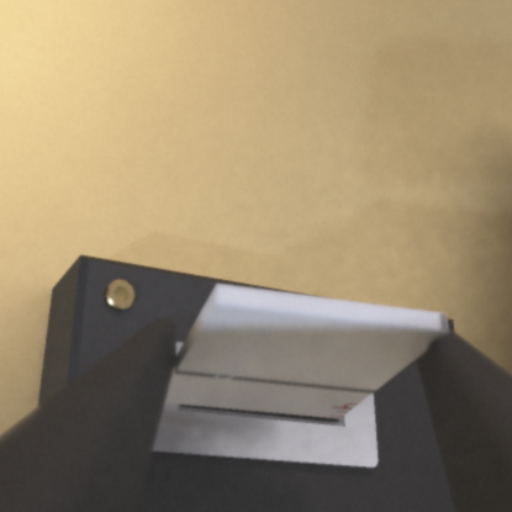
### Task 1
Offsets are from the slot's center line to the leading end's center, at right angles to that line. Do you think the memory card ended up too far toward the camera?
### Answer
Yes
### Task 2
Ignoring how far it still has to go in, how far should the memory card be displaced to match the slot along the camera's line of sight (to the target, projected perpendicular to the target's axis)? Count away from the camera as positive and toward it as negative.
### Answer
+5.5 mm
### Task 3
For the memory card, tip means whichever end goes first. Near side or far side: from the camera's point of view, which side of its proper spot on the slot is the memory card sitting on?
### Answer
Near side
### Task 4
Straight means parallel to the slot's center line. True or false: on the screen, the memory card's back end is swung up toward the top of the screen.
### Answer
True
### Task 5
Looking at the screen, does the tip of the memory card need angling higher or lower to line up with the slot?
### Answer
Higher
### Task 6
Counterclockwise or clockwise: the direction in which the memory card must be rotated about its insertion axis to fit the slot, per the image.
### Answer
counterclockwise
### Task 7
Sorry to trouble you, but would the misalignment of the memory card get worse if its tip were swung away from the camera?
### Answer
Yes
